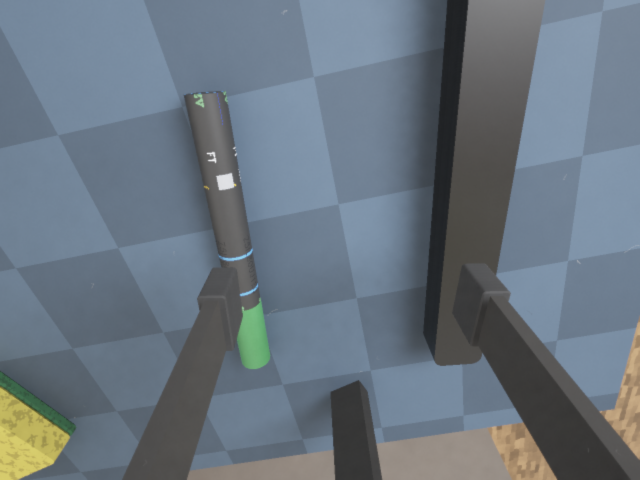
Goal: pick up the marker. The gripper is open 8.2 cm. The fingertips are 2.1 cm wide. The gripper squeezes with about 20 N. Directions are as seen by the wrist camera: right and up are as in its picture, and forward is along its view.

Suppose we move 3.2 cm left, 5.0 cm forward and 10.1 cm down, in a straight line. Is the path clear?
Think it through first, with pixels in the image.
Path of the gripper's tip: [348, 291] to [280, 470]
Height above the table: 4.7 cm to 4.7 cm
After 9.7 cm, a finger hits the tall plastic block at [371, 458].
Answer: No.

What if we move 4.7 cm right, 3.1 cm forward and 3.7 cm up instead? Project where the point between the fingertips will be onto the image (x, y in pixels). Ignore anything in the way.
[444, 203]

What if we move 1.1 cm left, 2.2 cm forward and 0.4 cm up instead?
[318, 274]

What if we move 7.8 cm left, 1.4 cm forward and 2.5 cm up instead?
[158, 226]

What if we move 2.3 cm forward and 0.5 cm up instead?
[344, 271]
